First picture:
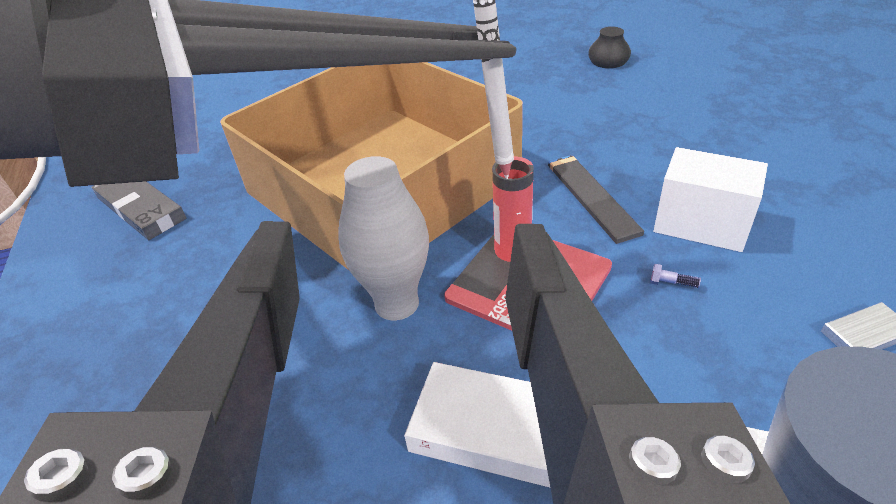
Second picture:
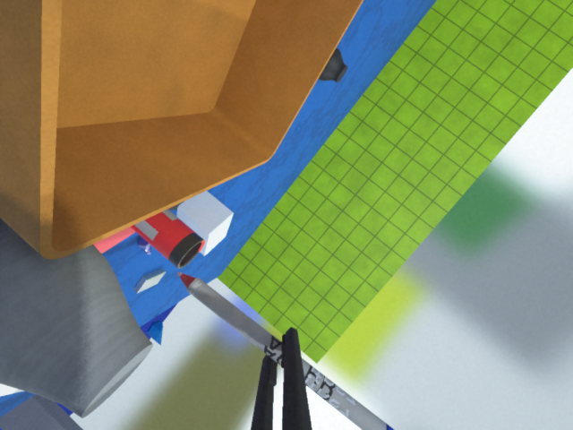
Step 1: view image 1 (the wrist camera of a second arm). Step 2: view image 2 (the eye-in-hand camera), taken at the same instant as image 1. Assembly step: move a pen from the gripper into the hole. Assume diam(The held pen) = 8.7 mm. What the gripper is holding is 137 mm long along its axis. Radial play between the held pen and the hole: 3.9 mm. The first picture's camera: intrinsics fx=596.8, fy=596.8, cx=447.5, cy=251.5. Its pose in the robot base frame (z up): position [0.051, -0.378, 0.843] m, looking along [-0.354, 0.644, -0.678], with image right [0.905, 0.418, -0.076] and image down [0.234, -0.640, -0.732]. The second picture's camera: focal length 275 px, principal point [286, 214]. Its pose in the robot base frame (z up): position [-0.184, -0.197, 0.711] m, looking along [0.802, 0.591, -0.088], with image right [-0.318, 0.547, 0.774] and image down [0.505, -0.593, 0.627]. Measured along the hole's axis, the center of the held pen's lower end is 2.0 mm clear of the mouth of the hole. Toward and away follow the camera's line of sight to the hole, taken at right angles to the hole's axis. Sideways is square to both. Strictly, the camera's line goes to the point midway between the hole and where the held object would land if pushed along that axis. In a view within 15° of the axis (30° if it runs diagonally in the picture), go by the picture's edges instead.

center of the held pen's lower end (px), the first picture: [506, 178]
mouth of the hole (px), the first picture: [512, 168]
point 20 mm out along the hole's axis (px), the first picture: [512, 133]
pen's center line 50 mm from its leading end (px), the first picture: [494, 79]
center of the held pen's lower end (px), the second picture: [178, 272]
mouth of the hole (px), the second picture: [191, 254]
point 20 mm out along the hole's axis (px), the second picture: [219, 277]
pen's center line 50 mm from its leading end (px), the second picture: [252, 331]
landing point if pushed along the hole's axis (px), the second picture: [175, 270]
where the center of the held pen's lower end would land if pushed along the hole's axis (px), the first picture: [507, 182]
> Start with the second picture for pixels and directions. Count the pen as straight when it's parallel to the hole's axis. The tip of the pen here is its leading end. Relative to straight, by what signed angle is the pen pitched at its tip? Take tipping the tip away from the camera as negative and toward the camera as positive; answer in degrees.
-5.9°
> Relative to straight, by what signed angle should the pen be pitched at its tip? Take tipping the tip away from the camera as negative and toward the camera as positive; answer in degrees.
+5.9°
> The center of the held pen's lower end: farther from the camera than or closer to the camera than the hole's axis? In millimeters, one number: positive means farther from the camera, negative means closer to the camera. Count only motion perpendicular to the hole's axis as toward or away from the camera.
-1.9
